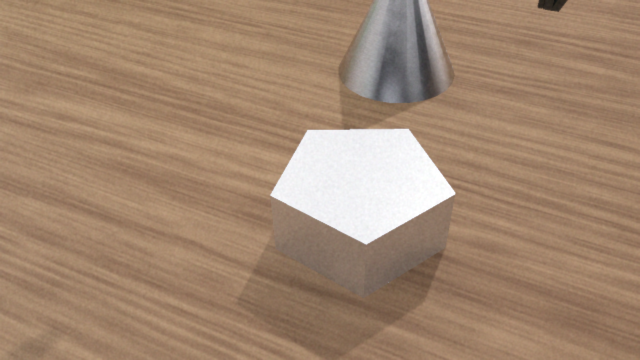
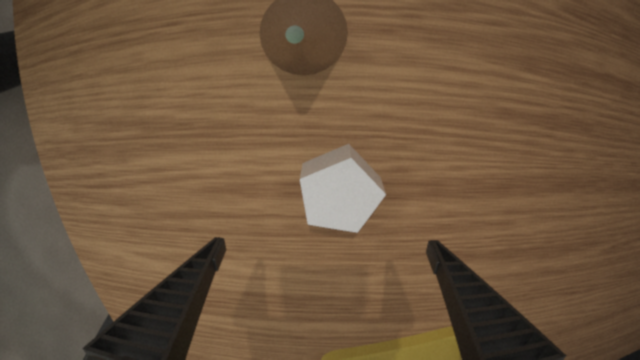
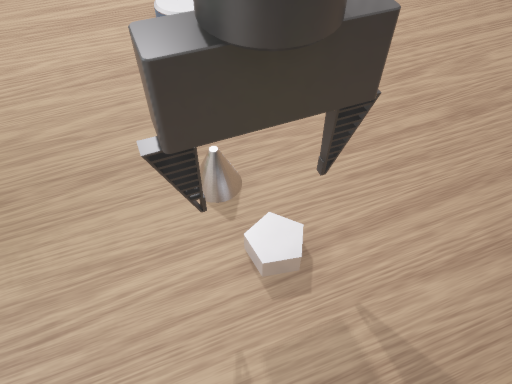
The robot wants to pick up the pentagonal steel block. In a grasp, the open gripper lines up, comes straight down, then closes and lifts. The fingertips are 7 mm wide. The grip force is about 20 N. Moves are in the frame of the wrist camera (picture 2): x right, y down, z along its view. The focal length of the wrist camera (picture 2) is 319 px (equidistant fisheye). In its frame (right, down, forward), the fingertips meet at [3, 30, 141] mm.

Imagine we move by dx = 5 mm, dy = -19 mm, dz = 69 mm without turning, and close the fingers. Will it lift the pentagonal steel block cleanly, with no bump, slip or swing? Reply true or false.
true
